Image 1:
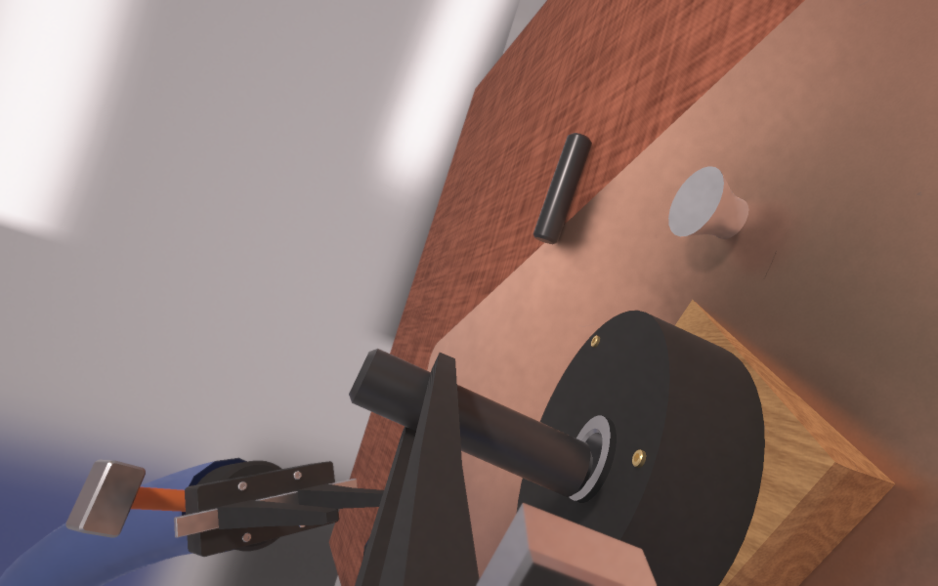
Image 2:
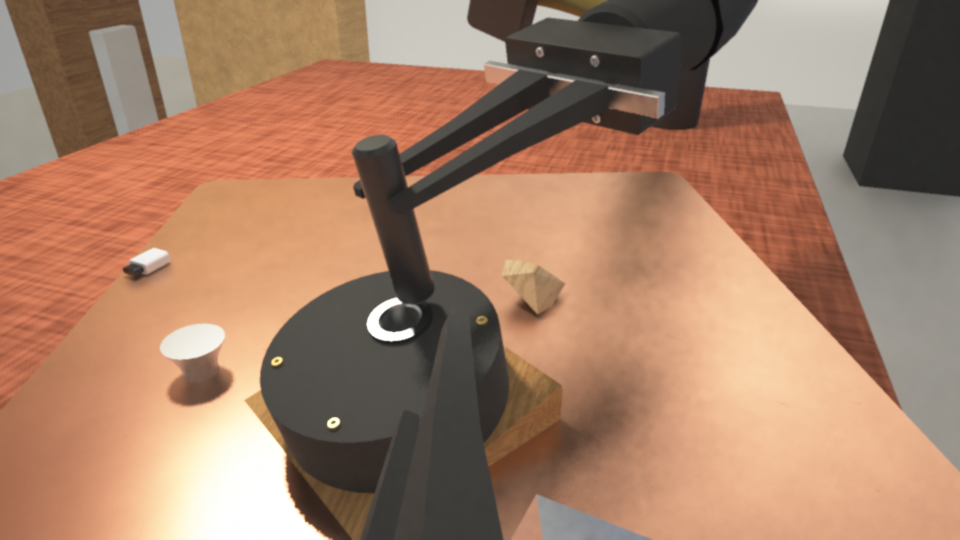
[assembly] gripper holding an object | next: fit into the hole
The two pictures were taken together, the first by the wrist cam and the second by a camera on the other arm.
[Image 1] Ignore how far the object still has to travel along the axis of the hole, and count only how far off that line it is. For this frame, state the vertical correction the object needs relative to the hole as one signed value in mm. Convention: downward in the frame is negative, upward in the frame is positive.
+5.1 mm

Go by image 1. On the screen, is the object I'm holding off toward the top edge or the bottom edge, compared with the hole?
bottom

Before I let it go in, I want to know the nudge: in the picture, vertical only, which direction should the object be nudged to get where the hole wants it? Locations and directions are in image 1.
Up

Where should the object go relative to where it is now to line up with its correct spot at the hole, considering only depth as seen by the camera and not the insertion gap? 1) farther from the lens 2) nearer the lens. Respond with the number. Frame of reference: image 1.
1

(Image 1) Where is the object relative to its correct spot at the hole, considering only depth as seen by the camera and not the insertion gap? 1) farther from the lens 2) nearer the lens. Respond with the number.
2

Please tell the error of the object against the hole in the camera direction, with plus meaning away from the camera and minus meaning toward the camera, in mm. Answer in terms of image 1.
-10.9 mm
